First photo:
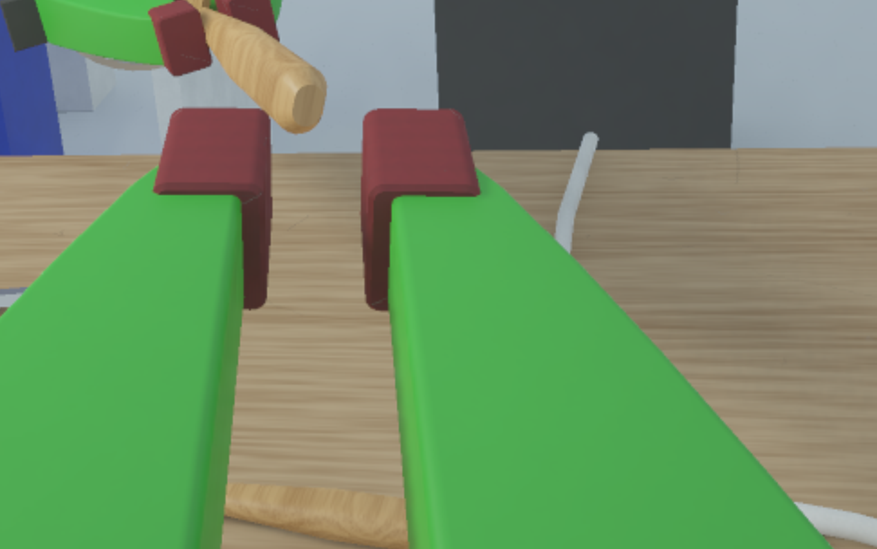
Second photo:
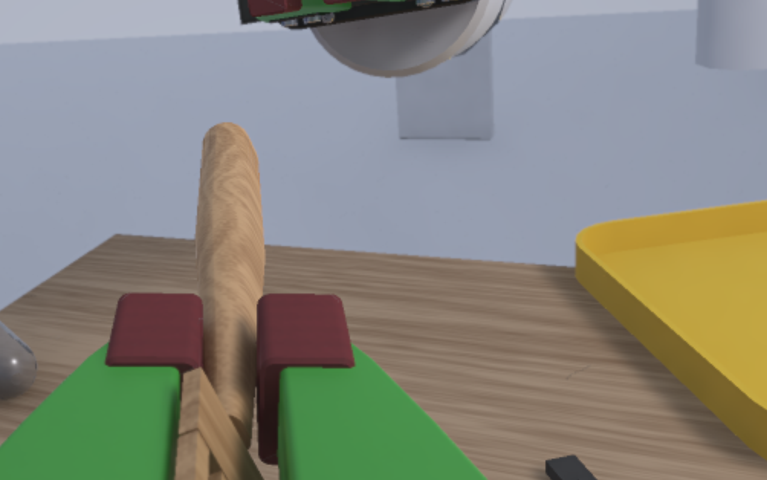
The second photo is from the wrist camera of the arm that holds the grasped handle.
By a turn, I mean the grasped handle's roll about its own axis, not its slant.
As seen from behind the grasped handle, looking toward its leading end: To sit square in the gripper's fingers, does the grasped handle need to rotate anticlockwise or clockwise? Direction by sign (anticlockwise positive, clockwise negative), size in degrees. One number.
-24.7

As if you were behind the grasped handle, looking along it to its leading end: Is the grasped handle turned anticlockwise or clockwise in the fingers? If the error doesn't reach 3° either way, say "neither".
Anticlockwise

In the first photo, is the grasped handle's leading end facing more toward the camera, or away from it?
Toward

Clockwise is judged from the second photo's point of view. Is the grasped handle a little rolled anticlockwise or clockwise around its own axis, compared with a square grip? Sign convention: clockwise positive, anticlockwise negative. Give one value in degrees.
-24.7

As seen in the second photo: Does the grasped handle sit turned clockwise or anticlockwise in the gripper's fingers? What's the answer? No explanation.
Anticlockwise
